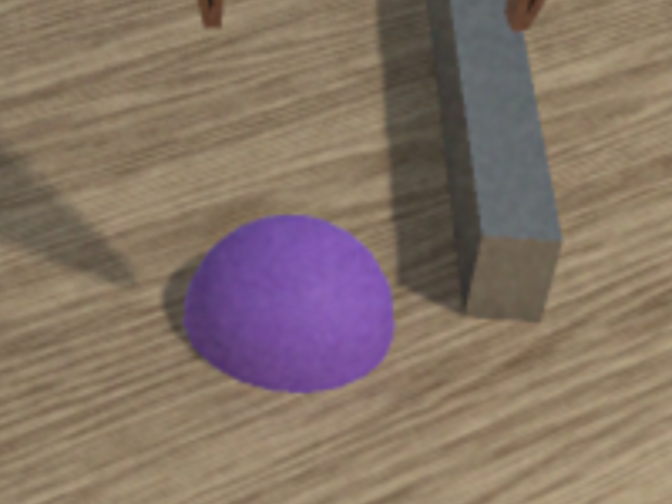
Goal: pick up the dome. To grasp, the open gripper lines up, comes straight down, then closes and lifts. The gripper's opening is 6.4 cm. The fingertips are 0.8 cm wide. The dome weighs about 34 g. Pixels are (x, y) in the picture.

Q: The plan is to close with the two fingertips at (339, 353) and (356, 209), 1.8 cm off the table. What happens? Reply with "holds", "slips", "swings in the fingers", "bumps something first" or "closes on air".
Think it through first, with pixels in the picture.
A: Way in: clear.
The fingers overlap it by 1.0 cm from their tips.
They meet a corner or a slope.
That's too steep for friction to hold.
Answer: slips
